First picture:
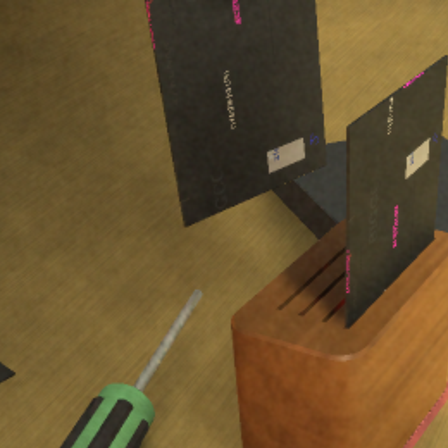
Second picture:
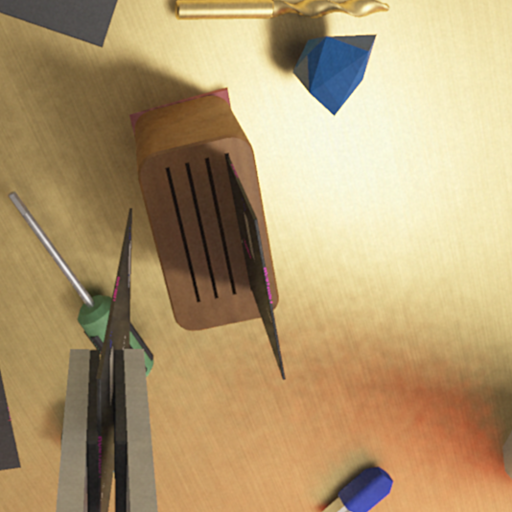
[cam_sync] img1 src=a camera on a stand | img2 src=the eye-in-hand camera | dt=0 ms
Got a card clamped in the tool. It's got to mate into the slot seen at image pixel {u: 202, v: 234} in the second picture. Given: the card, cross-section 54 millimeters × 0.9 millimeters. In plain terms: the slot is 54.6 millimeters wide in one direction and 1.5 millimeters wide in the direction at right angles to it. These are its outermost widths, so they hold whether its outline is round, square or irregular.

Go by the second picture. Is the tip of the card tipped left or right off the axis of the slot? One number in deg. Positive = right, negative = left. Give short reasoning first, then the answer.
Tip at [129, 282]
50 mm back along its center line: [115, 375]
If it were straight, that would be at [132, 377]
The difference has a component of 16.5 px left
At about 3.76 px/mm, that's 16.5 / 3.76 = 4.4 mm
Its rear end leans asin(4.4 / 50) = 5° that way, so its tip points right
So: 5

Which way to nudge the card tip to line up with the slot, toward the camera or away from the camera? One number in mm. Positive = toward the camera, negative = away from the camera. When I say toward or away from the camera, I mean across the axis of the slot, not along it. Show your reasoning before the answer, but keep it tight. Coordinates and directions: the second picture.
The second picture: tip at [129, 282], slot at [202, 234]
The first picture: tip at [259, 194], slot at [349, 269]
Let g be the gap along the axis, d the offset away from the second picture's camera, and s the offset to the right in the second picture
s ≈ -26.8 mm
In the second picture it looks 9.6 mm out along the axis: 0.45 g + 0.88 d + 0.11 s = 9.6
In the first picture it looks 21.0 mm out along the axis: 0.87 g - 0.41 d - 0.26 s = 21.0
Solving: g = 18.4 mm, d = 4.8 mm
So: 4.8

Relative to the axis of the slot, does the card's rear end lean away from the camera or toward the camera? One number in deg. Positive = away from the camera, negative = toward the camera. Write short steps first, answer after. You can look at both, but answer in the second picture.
Tip at [129, 282]
50 mm back along its center line: [115, 375]
If it were straight, that would be at [132, 377]
The difference has a component of 3.4 px toward the camera
At about 3.04 px/mm, that's 3.4 / 3.04 = 1.1 mm
Its rear end leans asin(1.1 / 50) = 1° that way, so its tip points away from the camera
So: -1

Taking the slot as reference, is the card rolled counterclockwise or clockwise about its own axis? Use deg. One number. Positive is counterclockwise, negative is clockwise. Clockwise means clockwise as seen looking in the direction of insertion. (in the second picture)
-15
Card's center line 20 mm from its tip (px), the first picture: [251, 122]
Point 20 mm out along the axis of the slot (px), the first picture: [349, 202]
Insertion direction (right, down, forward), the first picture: [0.07, 0.78, 0.62]
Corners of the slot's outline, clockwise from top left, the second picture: [185, 165], [189, 164], [218, 296], [214, 297]
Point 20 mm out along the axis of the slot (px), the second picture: [209, 261]
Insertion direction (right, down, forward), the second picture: [0.02, -0.45, 0.89]
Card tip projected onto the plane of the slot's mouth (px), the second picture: [128, 256]
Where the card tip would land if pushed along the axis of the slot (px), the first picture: [263, 252]

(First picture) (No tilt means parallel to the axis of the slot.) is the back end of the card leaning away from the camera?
yes
